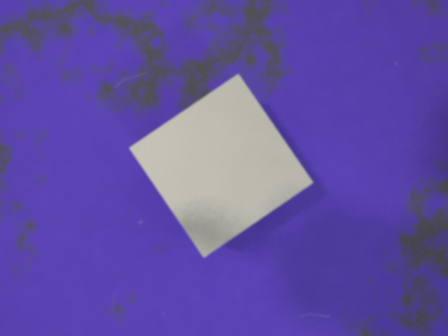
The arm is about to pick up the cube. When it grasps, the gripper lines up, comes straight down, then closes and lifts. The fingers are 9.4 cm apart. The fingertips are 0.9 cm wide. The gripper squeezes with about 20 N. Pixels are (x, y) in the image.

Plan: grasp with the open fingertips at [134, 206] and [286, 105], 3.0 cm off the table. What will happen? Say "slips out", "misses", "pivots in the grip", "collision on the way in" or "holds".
holds
